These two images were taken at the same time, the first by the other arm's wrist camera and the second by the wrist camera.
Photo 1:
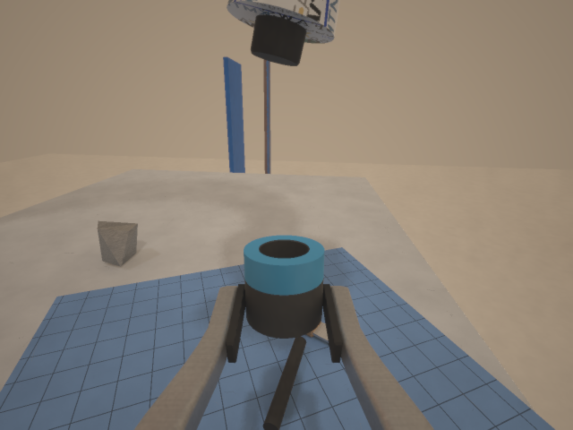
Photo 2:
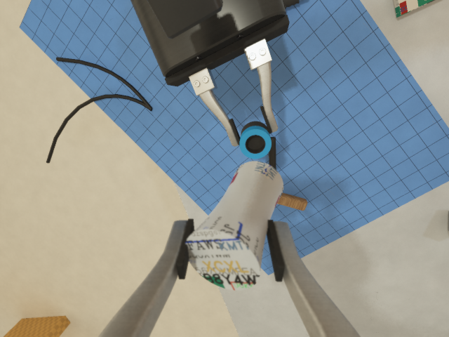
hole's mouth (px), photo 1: (284, 248)
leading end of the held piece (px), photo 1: (274, 59)
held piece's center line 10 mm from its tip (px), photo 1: (283, 17)
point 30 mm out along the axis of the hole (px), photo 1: (284, 152)
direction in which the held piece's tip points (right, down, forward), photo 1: [-0.23, 0.91, 0.35]
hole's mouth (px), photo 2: (255, 144)
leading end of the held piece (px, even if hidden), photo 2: (260, 177)
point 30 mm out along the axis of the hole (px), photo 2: (255, 160)
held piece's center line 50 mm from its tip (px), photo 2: (233, 234)
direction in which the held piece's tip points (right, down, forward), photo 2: [0.36, -0.43, 0.82]
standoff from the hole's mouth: 54.7 mm
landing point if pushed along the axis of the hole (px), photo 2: (258, 144)
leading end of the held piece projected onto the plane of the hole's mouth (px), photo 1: (276, 247)
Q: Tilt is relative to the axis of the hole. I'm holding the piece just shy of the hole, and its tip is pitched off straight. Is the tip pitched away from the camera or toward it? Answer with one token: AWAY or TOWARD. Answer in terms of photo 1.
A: AWAY
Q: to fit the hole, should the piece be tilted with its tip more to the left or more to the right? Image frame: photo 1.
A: right
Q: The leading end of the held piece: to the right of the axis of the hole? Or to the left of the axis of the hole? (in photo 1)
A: left
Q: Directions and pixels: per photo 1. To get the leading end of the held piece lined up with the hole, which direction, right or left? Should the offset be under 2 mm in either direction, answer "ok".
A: right
